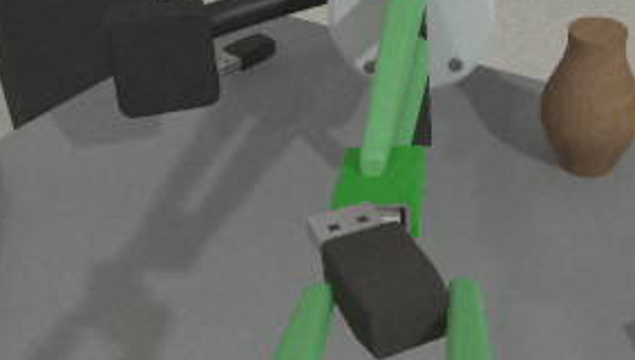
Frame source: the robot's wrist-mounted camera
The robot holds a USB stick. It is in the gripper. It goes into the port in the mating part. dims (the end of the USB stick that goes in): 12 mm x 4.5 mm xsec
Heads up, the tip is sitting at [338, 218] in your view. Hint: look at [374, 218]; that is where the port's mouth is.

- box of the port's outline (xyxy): [342, 207, 406, 229]
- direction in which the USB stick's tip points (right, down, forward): [-0.48, -0.33, 0.81]
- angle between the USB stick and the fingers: 27°
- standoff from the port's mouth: 10.9 mm
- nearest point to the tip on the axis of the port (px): [368, 249]
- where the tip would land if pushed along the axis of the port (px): [346, 189]
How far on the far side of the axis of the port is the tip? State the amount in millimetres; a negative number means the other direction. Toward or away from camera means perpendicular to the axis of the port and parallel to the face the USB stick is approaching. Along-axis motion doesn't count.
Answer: -5.0
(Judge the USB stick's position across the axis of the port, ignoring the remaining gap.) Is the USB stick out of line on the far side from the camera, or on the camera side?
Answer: On the camera side, 5.0 mm.
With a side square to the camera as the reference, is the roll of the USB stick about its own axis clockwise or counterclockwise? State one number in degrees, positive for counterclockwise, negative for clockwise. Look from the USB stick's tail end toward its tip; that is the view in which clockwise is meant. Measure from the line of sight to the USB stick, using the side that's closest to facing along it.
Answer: -24
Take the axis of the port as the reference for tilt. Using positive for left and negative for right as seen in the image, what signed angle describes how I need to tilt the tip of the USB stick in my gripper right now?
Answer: -27°
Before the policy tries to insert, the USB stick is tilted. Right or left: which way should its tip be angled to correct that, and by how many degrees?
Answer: Right, 27 degrees
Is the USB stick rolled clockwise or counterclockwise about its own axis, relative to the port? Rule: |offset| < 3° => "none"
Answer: none
